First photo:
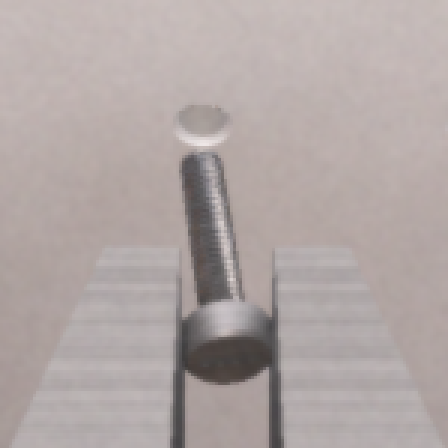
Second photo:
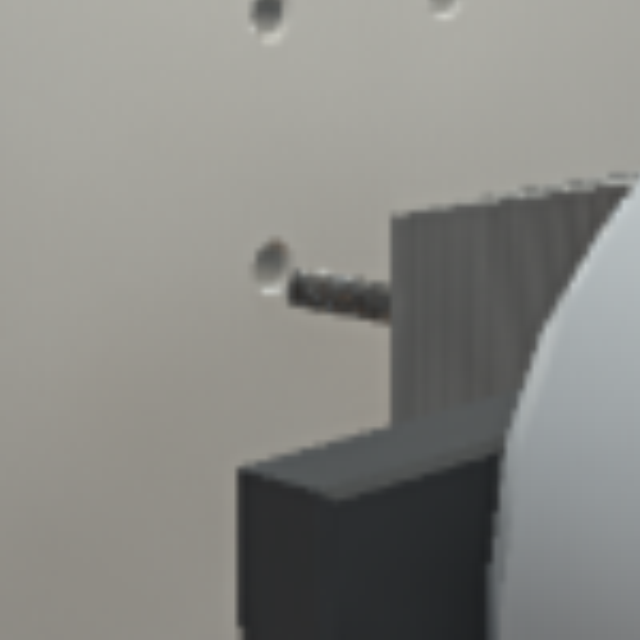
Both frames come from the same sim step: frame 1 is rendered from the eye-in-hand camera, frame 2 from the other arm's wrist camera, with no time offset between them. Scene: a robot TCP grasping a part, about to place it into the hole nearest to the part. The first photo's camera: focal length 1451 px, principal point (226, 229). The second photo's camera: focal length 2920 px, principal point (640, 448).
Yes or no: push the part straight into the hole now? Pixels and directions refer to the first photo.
No. Tilt the part's rear end 6.8° to the left, pivoting on its tip. Move the part 1.1 mm toward the viewer. Then slide it straight in.
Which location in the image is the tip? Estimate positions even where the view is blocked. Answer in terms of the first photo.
(200, 163)
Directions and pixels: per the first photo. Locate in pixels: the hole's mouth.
(202, 125)
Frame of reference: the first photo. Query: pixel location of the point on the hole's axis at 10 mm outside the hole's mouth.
(200, 236)
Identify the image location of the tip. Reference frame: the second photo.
(297, 288)
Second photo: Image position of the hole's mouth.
(273, 267)
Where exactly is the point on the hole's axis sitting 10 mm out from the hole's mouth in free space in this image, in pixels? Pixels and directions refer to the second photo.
(370, 289)
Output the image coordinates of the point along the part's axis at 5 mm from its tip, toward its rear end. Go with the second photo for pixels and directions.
(351, 297)
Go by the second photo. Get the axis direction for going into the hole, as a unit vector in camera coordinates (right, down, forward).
[-0.78, -0.19, 0.59]
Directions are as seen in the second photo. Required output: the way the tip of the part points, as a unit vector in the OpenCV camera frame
[-0.85, -0.17, 0.50]
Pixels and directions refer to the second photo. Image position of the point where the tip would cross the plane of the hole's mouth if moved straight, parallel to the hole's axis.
(272, 282)
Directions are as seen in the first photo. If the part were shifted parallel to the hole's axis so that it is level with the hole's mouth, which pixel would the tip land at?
(201, 136)
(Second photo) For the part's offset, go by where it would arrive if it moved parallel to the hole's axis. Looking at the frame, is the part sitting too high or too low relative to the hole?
Too low
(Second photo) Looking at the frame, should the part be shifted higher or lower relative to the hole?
Higher
